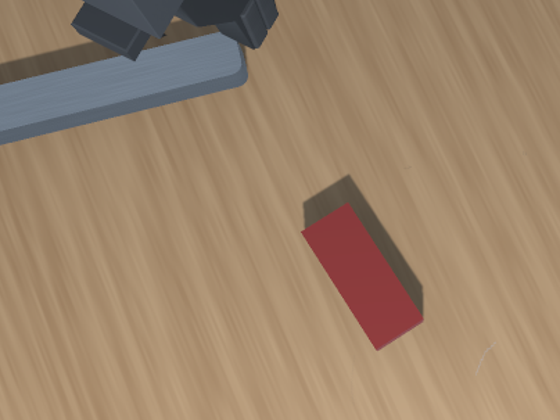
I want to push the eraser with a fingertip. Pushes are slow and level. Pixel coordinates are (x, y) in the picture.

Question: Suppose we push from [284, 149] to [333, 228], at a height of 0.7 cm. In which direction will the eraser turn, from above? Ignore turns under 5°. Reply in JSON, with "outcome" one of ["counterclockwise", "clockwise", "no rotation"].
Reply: {"outcome": "no rotation"}
